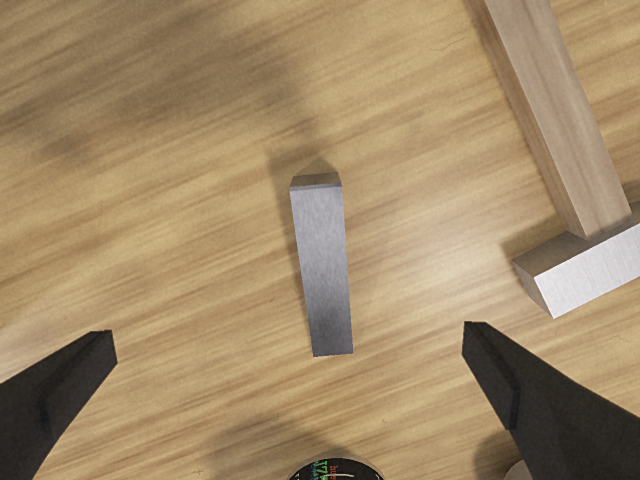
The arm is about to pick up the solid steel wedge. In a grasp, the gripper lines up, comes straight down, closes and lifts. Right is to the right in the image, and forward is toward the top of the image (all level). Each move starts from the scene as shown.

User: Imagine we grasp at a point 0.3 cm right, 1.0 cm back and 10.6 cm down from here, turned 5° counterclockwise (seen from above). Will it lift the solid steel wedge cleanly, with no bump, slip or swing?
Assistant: Yes.

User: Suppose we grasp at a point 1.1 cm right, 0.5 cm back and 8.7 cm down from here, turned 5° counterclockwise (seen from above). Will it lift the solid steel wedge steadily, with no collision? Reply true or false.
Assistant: false

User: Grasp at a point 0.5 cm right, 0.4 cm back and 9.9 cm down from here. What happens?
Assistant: It's held firmly, and lifts cleanly.

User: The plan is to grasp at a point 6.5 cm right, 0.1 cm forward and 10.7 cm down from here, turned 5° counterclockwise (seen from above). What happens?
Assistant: A finger hits the solid steel wedge on the way in.

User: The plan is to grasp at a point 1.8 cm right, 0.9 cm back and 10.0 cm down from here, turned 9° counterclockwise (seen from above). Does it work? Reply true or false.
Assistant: true

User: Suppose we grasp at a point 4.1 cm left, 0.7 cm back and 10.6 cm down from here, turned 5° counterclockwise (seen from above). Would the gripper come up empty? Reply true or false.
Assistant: true

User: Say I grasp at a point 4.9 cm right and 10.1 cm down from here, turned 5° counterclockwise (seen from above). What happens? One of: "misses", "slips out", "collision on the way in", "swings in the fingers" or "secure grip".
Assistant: secure grip

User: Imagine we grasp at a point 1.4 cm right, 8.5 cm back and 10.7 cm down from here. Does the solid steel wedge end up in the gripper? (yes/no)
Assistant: no

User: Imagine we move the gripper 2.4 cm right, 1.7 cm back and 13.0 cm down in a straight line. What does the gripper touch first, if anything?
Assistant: The table

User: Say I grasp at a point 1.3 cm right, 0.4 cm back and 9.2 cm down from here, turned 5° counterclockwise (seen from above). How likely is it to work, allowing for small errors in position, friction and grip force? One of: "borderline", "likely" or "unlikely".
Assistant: borderline
